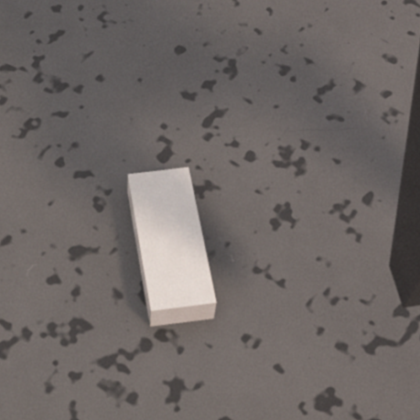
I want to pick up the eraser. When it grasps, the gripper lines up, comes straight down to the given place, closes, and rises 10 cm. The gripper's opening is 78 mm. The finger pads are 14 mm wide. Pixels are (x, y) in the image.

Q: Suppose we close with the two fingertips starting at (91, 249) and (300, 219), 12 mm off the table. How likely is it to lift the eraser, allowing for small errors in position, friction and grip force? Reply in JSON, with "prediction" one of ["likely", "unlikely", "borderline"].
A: {"prediction": "borderline"}
